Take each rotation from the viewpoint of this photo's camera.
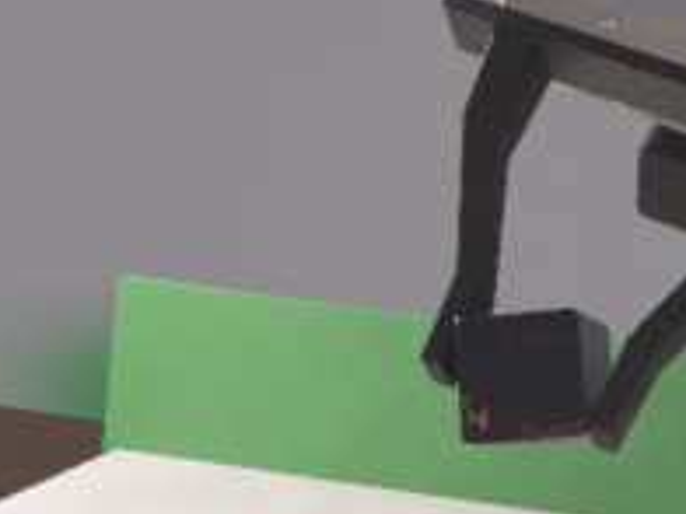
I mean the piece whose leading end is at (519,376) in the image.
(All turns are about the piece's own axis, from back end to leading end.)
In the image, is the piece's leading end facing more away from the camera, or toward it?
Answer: Toward
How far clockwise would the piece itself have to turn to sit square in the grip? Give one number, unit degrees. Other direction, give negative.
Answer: +25.7
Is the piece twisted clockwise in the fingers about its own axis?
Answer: No
